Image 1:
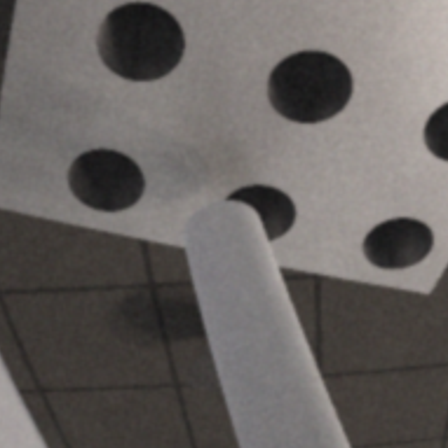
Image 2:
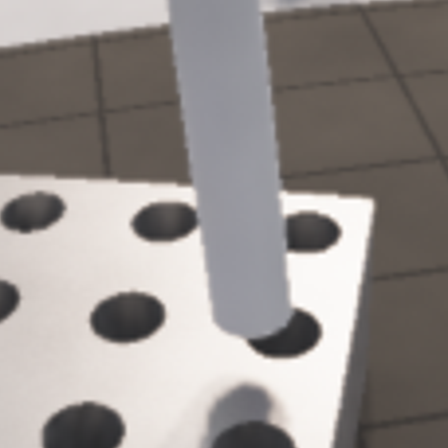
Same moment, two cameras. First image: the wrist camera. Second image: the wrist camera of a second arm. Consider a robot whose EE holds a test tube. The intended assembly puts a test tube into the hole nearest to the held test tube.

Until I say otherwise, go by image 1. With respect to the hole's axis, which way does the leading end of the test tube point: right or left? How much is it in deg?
Left, 12°
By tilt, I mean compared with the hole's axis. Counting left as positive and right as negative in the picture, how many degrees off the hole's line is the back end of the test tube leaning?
-12°
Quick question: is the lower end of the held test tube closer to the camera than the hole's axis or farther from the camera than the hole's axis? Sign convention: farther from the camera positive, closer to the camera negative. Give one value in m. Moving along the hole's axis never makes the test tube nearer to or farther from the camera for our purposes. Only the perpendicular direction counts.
-0.006
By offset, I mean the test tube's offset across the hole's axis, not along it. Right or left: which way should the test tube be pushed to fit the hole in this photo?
It should be pushed to the right.
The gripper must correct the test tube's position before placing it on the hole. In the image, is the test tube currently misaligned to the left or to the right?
To the left
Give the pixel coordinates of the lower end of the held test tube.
(221, 228)
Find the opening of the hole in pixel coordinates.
(257, 214)
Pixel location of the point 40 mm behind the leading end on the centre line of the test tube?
(281, 412)
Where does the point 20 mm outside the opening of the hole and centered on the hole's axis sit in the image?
(260, 292)
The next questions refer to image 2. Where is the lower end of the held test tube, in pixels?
(252, 318)
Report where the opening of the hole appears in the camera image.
(283, 332)
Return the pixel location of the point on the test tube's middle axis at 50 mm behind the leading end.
(218, 37)
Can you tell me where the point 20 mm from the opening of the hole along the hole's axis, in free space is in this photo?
(280, 247)
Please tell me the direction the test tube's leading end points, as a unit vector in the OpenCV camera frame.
[0.13, 0.85, 0.51]
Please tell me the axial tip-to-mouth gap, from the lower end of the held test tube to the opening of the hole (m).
0.010 m
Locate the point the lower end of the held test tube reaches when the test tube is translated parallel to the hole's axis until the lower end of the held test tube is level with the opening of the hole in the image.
(255, 360)
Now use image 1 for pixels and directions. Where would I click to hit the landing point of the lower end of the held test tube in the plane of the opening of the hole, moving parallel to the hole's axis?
(222, 191)
